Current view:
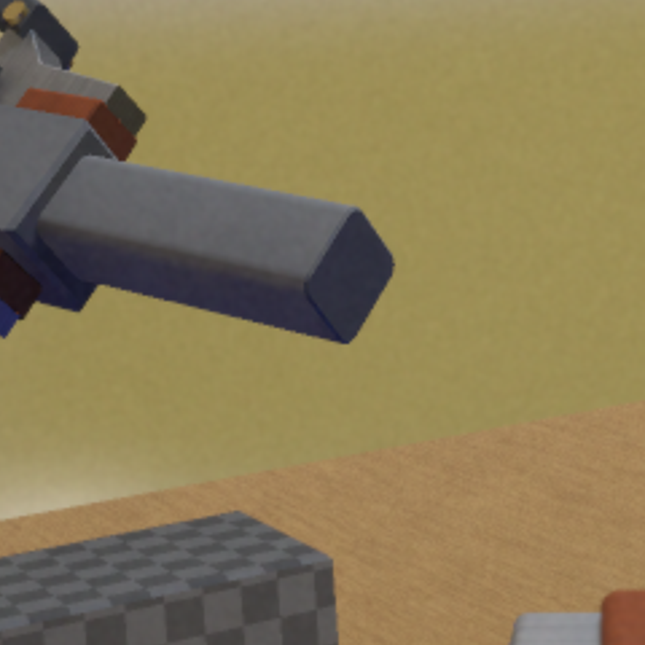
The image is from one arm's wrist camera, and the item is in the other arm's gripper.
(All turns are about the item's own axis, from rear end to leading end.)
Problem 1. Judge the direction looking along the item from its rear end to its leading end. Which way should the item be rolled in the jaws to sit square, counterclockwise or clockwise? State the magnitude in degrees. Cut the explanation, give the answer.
clockwise, 3°
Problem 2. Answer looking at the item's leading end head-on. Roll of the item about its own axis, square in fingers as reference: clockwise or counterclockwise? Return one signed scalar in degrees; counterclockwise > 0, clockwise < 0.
-3
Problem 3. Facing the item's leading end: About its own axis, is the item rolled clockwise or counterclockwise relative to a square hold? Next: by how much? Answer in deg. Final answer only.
clockwise, 3°
